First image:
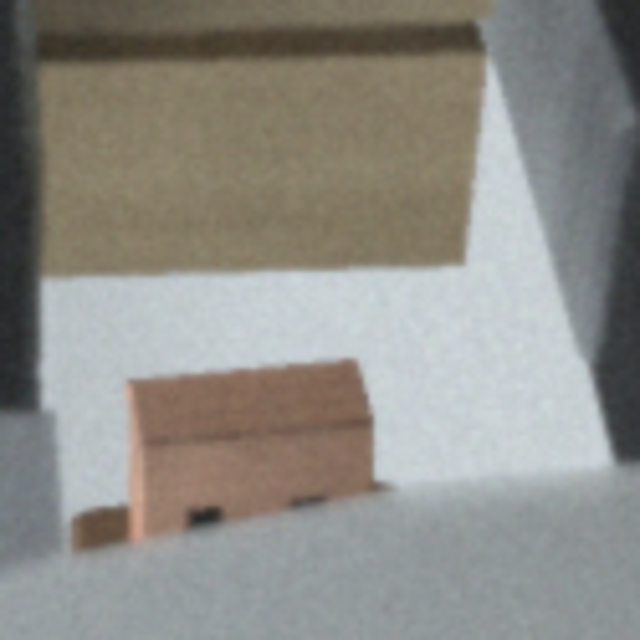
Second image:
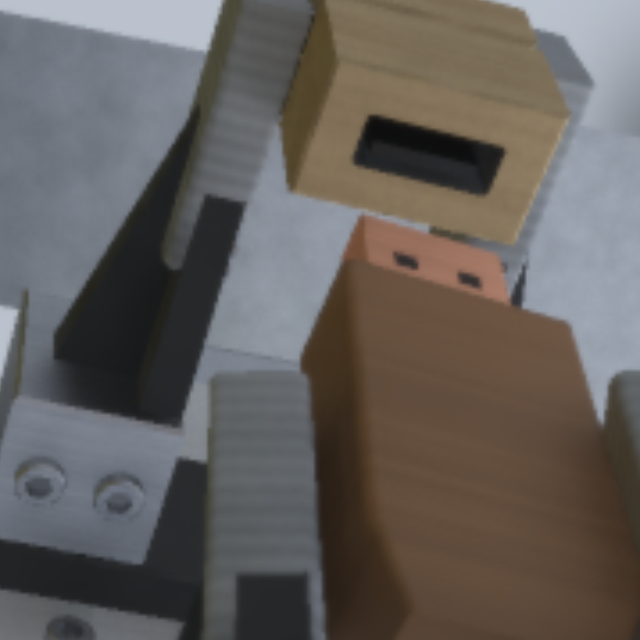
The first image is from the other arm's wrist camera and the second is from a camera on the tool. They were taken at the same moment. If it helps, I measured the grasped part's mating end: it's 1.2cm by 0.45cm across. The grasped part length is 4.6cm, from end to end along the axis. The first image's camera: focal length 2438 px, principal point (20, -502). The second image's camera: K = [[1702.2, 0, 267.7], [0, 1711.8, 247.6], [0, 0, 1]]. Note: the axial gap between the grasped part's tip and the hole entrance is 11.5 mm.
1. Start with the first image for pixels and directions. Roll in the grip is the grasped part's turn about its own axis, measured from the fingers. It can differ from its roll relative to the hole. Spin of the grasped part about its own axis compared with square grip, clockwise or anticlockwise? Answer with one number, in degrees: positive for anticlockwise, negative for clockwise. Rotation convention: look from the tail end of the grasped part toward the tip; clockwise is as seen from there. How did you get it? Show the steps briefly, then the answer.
Across its tip, its midline runs from (130, 410) to (366, 387)
Square in the fingers, that would run from (132, 380) to (368, 418)
So it's rolled about 19° clockwise
Answer: -19
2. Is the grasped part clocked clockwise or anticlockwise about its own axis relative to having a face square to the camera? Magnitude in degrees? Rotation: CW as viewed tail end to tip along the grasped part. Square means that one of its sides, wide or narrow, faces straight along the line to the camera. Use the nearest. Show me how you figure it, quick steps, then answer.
Across its tip, its midline runs from (130, 410) to (366, 387)
Square to the camera, that would run from (130, 394) to (369, 403)
So it's rolled about 10° clockwise
Answer: 10 degrees clockwise
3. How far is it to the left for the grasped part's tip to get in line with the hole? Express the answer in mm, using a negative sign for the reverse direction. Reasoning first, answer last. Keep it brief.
Tip at (249, 399), hole at (226, 180)
Gap along the axis ≈ 11.5 mm
Pushed straight in, it lands at (259, 224)
Its miss has a component of 36.1 px to the right
Scale that way ≈ 20.57 px/mm
Offset = 36.1 / 20.57 = 1.8 mm
Answer: 1.8
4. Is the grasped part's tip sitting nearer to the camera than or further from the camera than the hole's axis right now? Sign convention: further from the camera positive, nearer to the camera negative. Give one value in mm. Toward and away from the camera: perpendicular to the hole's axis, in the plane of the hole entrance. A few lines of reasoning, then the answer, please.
The first image: tip at (249, 399), hole at (226, 180)
The second image: tip at (420, 255), hole at (428, 156)
Let g be the gap along the axis, d the offset away from the first image's camera, and s the offset to the right in the first image
s ≈ 1.8 mm
In the first image it looks 10.5 mm out along the axis: 0.75 g - 0.66 d + 0.01 s = 10.5
In the second image it looks -2.8 mm across the axis (right is positive): 0.41 d - 0.91 s = -2.8
Solving: g = 11.5 mm, d = -2.8 mm
Answer: -2.8
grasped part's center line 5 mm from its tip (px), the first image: (248, 470)
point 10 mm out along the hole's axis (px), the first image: (218, 330)
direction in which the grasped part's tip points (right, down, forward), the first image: [-0.04, -0.90, -0.44]
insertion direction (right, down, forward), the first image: [0.00, -0.90, -0.44]
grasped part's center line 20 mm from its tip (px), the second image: (445, 404)
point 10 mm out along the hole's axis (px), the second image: (445, 216)
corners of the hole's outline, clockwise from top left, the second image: (368, 112), (507, 147), (486, 197), (349, 164)
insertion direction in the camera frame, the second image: [-0.06, -0.53, 0.85]
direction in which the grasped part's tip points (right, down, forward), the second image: [-0.01, -0.52, 0.85]
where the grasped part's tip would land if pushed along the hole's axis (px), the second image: (402, 184)
